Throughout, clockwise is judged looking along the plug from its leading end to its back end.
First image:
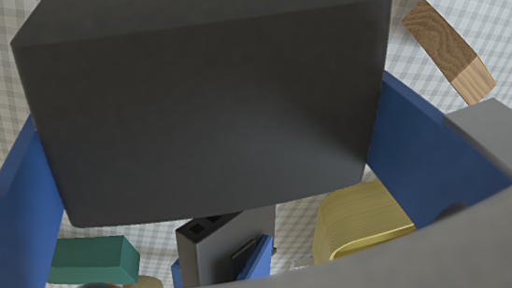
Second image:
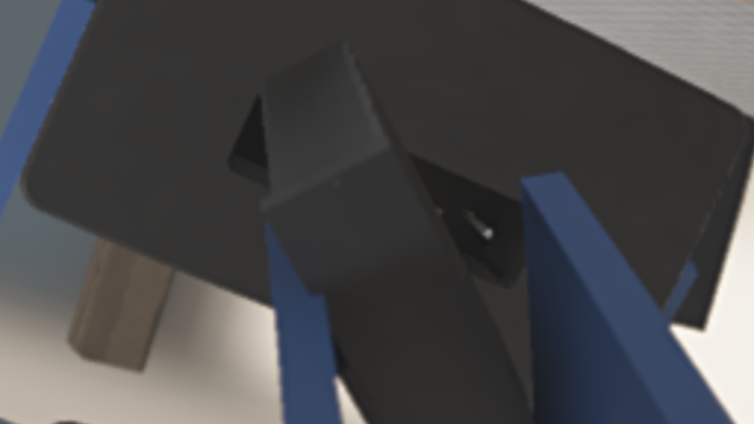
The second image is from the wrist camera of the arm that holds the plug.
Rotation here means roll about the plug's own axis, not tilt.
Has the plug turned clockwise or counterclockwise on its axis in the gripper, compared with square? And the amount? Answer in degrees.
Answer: Clockwise, 20°
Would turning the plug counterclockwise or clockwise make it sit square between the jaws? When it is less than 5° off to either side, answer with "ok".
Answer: Counterclockwise
